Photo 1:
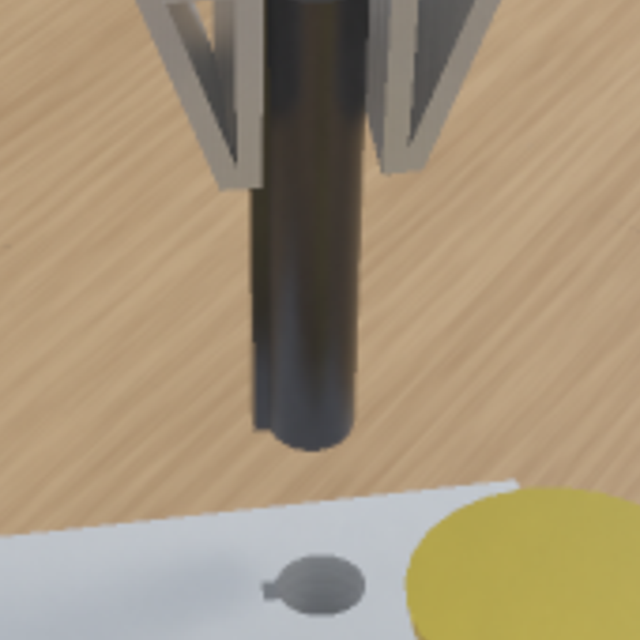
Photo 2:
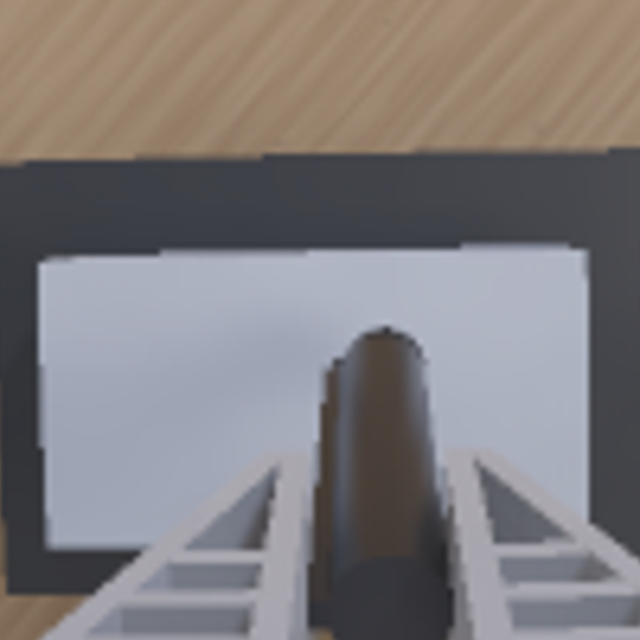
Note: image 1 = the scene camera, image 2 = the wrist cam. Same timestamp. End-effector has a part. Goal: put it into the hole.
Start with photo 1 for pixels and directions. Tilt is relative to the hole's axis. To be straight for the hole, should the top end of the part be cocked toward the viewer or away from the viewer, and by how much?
Away from the viewer, 11.1°
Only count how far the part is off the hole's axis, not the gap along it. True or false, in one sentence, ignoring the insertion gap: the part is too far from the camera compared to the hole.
True, it is too far from the camera.
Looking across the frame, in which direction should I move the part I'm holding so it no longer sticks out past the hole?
To the right.
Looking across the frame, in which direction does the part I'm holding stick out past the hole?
To the left.
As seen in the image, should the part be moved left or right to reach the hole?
Right
